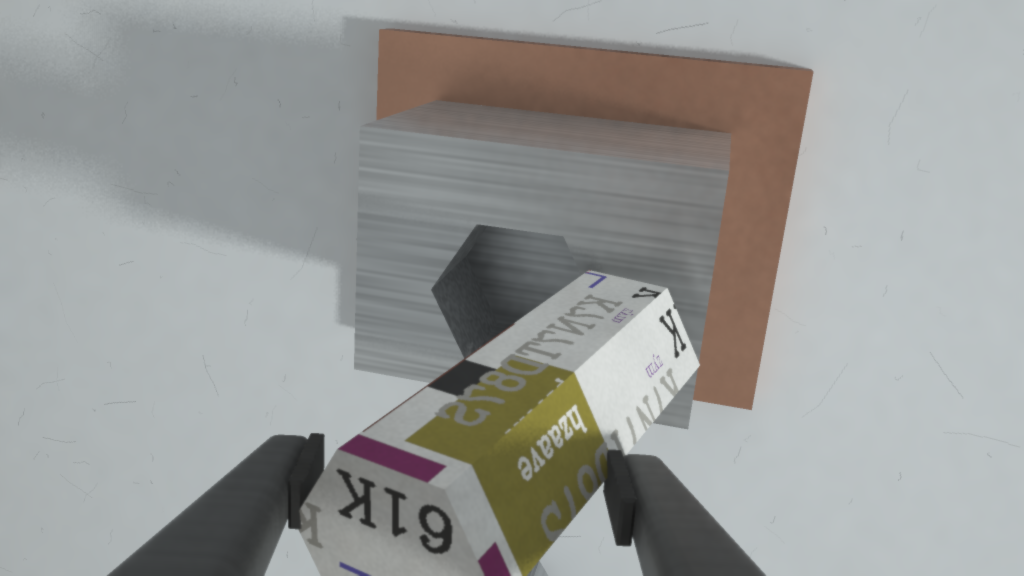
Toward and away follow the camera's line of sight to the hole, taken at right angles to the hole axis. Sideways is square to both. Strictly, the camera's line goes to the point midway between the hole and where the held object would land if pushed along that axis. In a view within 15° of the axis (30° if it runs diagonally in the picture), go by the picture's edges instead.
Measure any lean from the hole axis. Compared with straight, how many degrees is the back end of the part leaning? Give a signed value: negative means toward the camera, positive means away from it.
+9°
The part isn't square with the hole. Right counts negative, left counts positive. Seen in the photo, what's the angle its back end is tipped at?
13°
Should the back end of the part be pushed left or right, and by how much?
Right, 13°
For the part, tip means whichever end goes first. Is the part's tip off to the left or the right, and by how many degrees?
The right, 13°
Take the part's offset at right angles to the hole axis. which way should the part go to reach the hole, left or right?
left
